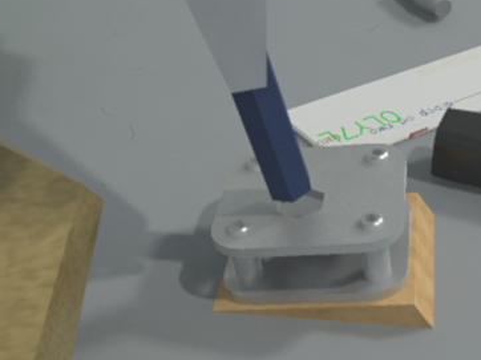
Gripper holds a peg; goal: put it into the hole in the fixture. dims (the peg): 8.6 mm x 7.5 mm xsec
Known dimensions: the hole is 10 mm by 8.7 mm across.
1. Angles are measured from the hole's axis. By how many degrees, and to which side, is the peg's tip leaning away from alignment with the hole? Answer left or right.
7 degrees, right
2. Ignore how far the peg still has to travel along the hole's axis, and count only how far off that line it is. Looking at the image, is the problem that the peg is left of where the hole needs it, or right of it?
It's left of it.
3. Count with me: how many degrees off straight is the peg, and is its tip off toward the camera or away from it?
8 degrees, away from the camera.
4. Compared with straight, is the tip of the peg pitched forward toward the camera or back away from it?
The tip is pitched back away from the camera.
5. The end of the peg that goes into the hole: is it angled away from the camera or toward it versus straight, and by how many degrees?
Away from the camera, 8°
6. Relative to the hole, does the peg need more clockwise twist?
Yes.
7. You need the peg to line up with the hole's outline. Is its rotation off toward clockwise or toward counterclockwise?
It's off toward counterclockwise.
